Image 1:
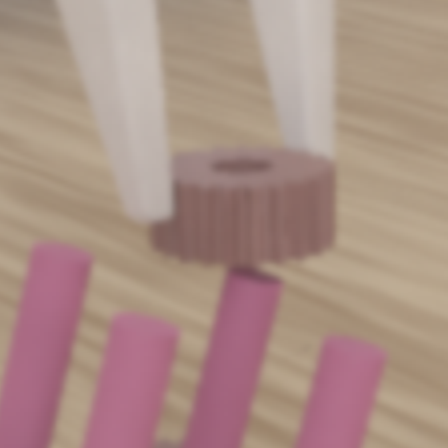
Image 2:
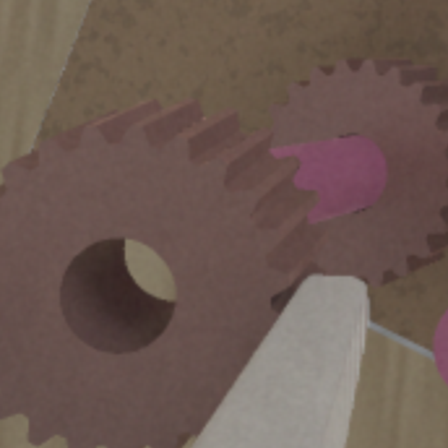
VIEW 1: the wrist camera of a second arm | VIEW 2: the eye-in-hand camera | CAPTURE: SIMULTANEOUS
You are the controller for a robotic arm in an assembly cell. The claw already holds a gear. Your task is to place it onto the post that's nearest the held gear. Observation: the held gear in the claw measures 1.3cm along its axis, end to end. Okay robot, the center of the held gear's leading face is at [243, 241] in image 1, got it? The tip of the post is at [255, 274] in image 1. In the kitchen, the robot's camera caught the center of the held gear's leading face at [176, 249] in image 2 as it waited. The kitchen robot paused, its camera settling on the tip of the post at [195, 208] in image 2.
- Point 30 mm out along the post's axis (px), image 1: [299, 102]
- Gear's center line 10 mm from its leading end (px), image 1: [241, 183]
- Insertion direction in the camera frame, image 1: [-0.24, 0.95, 0.22]
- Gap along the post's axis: 5 mm
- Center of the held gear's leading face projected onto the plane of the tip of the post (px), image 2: [203, 242]
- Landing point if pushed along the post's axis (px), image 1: [236, 268]
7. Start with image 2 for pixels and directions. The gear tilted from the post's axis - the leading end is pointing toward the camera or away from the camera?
Away
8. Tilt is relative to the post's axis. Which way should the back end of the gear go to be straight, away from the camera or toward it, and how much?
Away from the camera, 10 degrees.
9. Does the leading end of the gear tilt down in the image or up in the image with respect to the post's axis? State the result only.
Up
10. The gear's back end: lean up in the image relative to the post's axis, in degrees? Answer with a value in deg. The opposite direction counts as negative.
-11
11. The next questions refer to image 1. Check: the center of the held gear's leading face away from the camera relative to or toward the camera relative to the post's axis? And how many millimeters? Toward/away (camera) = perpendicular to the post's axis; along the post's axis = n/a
Away, 1 mm
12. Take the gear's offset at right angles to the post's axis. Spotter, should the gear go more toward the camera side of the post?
Yes
